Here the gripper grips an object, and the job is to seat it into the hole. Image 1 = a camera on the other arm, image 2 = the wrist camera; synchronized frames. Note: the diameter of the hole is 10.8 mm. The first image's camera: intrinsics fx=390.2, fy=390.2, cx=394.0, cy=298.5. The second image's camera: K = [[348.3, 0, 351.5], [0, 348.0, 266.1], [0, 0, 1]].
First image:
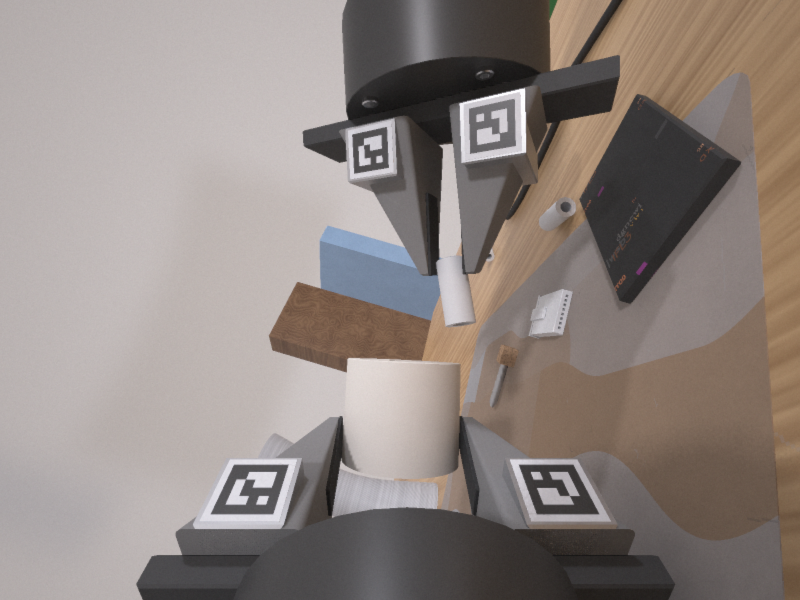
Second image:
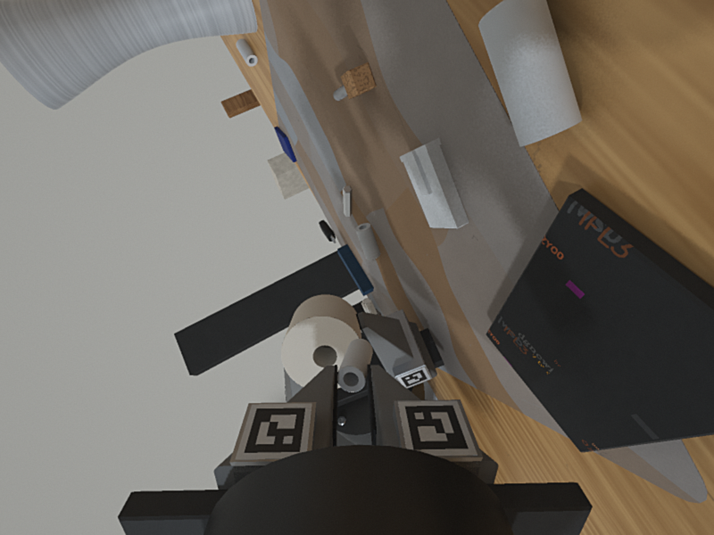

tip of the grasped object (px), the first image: x=460, y=324
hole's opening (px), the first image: x=406, y=361
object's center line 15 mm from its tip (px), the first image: x=453, y=280
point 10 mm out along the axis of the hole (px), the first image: x=407, y=329
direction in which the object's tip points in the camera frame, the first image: [0.12, 0.97, -0.21]
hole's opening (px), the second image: x=324, y=356
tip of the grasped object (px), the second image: x=360, y=350
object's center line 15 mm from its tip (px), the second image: x=354, y=368
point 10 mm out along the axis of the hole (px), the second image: x=323, y=367
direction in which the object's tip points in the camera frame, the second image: [0.17, -0.22, 0.96]
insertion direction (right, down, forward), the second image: [-0.02, -0.22, 0.98]
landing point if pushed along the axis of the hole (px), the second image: x=359, y=337
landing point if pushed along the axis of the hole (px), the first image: x=459, y=363

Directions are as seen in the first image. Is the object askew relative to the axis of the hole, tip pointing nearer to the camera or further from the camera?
nearer

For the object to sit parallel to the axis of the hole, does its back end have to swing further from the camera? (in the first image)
no

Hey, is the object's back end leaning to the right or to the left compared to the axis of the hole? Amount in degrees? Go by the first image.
10.1 degrees left

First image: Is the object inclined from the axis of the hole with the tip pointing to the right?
yes

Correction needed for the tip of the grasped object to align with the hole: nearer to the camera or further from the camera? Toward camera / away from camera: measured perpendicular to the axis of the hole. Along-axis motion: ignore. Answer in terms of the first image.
nearer

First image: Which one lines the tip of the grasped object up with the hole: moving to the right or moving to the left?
left

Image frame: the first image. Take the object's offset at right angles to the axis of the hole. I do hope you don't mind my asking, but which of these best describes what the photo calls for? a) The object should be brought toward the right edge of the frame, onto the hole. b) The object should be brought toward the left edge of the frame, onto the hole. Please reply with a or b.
b
